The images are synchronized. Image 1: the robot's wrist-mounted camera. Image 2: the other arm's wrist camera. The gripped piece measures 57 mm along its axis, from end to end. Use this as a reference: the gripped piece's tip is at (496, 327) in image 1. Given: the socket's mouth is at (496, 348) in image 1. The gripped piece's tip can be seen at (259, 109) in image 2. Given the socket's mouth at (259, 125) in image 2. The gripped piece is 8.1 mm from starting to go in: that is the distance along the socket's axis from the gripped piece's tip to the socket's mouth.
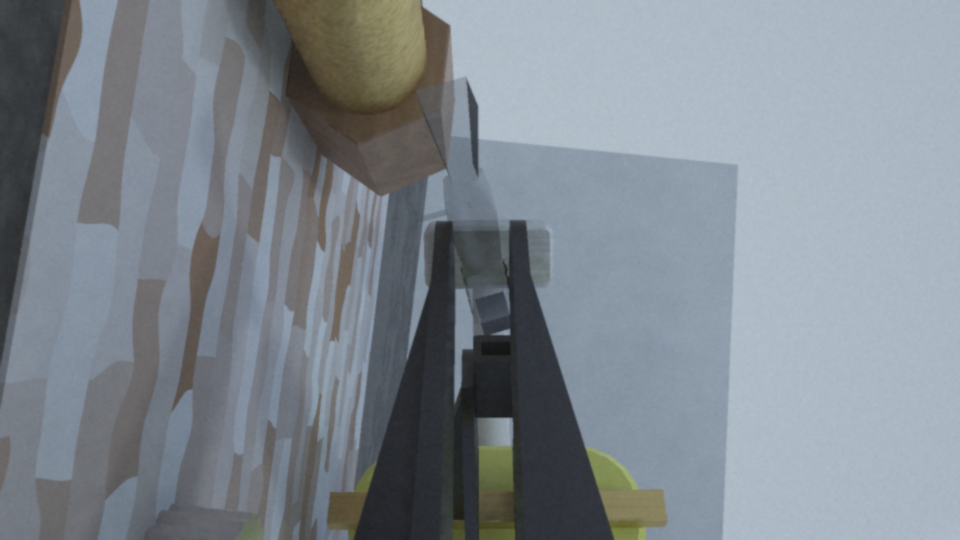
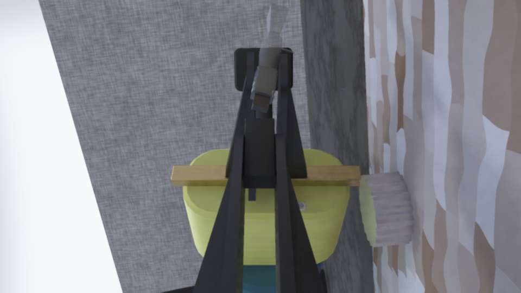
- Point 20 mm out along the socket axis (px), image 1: (496, 290)
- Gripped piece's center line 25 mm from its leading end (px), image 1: (478, 243)
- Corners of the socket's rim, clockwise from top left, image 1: (481, 341), (512, 341), (512, 355), (481, 355)
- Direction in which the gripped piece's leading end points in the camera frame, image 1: [0.15, 0.65, 0.74]
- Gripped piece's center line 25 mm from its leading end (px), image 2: (268, 62)
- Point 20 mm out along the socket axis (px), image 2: (260, 85)
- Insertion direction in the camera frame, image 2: [-0.01, 0.76, -0.65]
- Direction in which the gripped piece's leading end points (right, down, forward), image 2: [-0.14, 0.78, -0.61]
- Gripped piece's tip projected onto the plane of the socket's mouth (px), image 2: (259, 125)
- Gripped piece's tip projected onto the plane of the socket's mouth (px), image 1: (496, 349)
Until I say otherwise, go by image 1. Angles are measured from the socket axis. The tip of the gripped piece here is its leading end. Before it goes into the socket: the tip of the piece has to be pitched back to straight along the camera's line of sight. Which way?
Away from the lens
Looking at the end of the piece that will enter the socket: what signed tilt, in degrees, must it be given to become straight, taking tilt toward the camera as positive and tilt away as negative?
-3°
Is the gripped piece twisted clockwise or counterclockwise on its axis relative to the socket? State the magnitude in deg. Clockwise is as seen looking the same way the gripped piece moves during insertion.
14° counterclockwise
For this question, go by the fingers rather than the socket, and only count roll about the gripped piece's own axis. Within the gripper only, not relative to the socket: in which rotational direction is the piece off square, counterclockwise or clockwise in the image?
Counterclockwise
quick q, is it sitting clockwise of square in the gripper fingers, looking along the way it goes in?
no
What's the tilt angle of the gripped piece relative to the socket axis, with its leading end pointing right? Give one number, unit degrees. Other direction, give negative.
8
